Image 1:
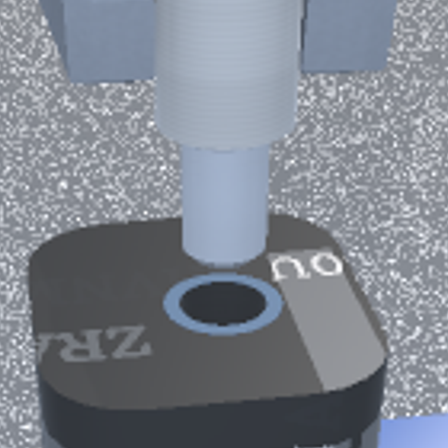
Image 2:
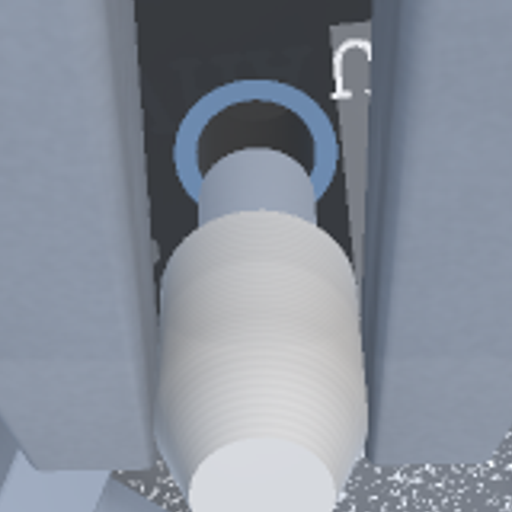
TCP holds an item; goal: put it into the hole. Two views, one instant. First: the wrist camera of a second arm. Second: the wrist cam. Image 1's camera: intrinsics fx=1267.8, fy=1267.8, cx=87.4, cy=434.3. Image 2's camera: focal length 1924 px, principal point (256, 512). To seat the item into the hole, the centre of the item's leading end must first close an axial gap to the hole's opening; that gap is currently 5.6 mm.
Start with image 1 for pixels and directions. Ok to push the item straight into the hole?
Yes. It's lined up and straight, so guide it straight in.
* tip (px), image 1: (223, 254)
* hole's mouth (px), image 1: (222, 303)
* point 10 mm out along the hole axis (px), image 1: (224, 214)
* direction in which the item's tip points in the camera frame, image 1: [0.05, 0.80, 0.59]
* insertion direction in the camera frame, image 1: [0.05, 0.80, 0.59]
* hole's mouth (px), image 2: (255, 154)
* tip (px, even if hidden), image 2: (256, 191)
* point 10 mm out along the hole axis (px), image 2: (257, 222)
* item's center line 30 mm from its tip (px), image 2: (261, 440)
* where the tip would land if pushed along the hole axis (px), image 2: (255, 154)
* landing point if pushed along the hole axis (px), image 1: (222, 303)
